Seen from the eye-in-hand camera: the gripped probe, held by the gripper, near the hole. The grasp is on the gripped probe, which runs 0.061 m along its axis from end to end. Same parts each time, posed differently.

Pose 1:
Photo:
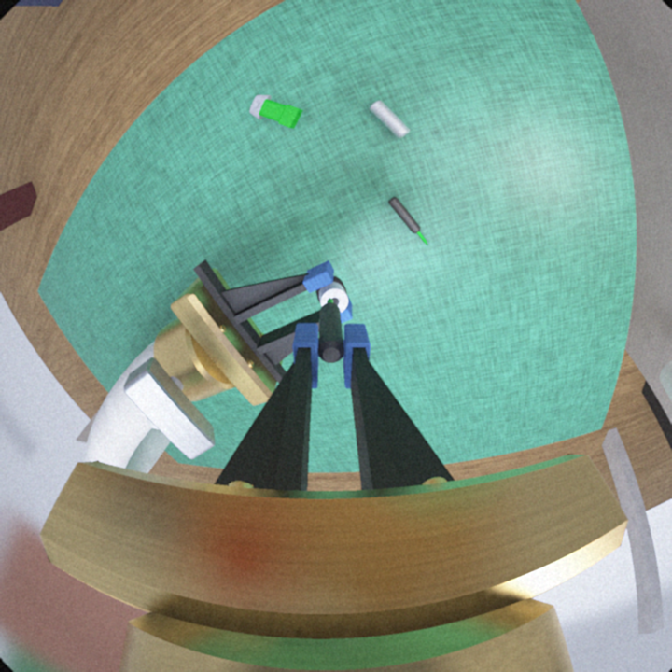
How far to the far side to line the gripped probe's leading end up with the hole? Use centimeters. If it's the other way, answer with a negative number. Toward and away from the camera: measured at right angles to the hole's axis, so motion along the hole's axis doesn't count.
0.7
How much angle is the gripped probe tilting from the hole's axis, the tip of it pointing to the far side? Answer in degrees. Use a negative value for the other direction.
2
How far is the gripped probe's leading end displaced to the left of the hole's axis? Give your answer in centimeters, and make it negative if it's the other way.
0.2
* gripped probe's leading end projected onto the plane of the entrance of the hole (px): (328, 293)

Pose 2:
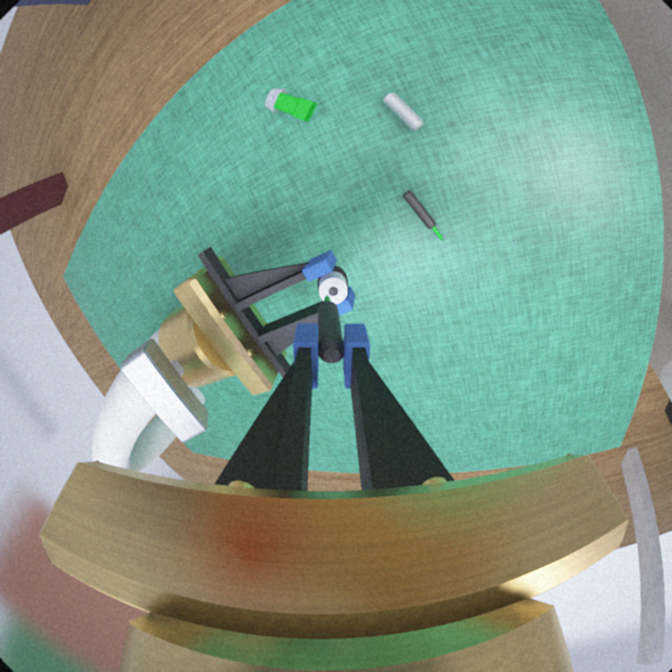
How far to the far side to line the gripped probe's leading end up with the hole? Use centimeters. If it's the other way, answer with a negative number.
0.0
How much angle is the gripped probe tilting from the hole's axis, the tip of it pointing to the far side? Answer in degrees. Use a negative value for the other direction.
-2
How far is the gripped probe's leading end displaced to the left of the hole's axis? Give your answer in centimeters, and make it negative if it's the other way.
0.4
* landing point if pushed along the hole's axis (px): (326, 291)

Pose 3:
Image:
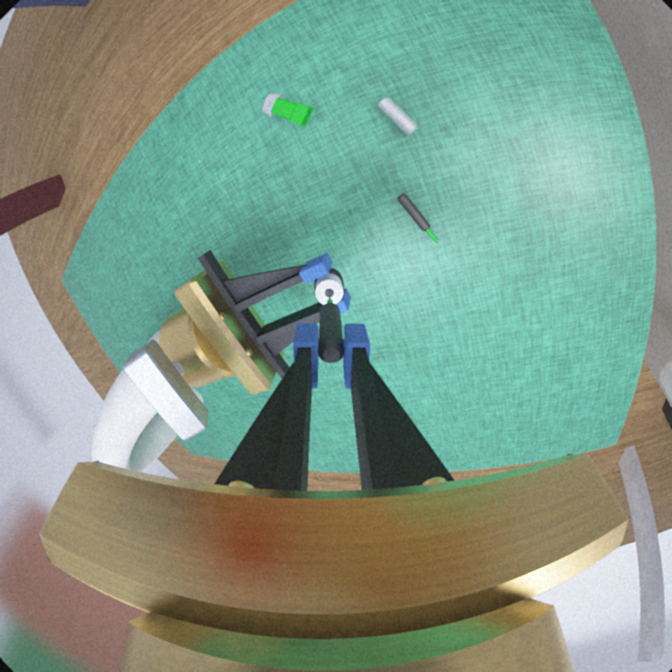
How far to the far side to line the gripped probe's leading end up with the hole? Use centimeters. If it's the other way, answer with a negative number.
0.1
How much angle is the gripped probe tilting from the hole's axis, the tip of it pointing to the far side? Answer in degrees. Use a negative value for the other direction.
0
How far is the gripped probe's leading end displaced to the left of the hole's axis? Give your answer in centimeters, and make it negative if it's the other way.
0.0
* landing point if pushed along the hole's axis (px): (329, 291)

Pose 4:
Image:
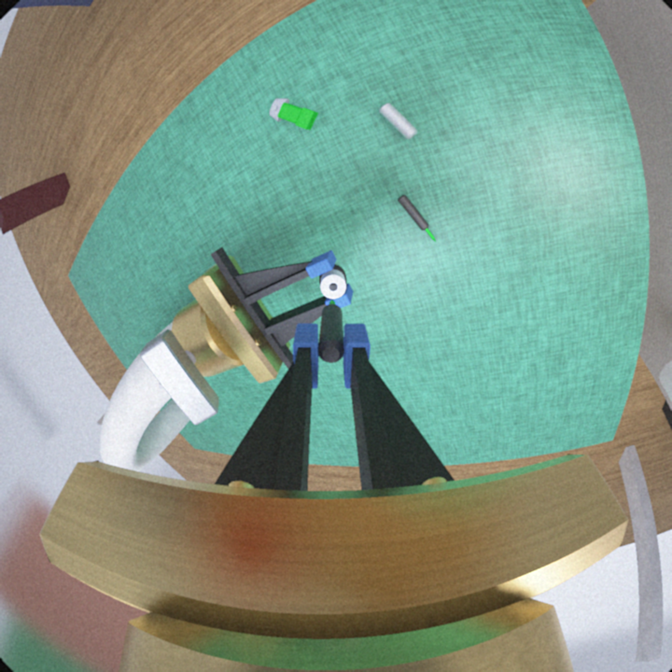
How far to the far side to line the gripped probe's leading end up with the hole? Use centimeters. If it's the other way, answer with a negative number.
0.2
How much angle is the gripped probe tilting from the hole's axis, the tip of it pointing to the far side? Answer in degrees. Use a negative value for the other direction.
2
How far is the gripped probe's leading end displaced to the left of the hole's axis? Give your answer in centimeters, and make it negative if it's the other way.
0.1
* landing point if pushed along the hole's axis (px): (331, 284)

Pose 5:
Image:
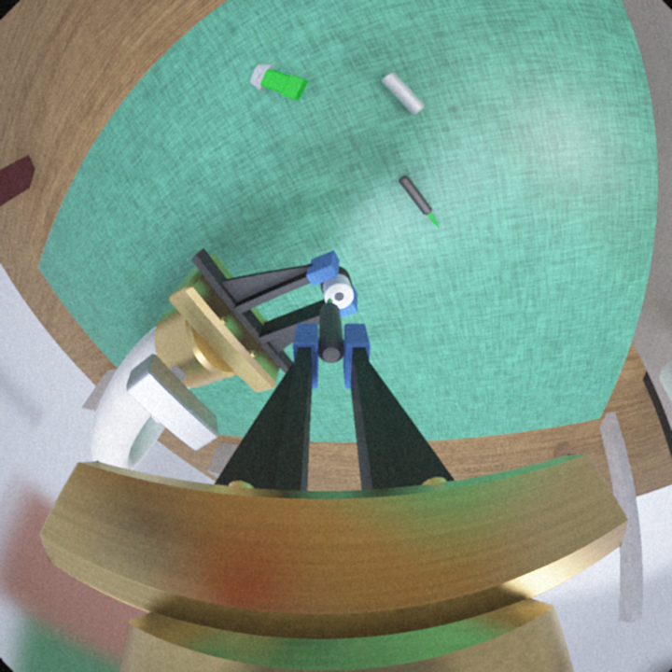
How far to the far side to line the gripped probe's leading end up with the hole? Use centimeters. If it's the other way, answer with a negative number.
0.2
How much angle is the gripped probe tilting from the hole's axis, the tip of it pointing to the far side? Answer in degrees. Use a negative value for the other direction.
9
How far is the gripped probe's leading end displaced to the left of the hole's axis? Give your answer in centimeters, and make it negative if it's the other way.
0.6
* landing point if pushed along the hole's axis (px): (329, 296)
